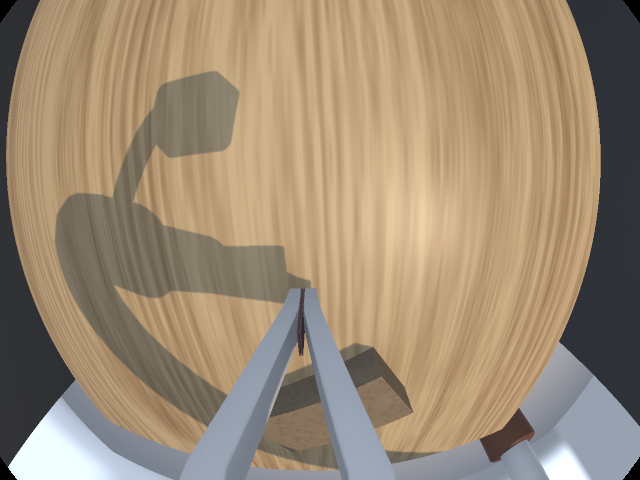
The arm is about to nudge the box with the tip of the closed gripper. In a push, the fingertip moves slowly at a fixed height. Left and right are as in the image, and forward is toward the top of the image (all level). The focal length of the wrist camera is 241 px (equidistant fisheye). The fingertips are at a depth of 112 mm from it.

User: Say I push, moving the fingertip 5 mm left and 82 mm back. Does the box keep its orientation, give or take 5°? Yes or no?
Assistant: No

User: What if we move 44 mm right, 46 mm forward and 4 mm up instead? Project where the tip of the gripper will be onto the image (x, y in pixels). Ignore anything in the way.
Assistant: [408, 205]
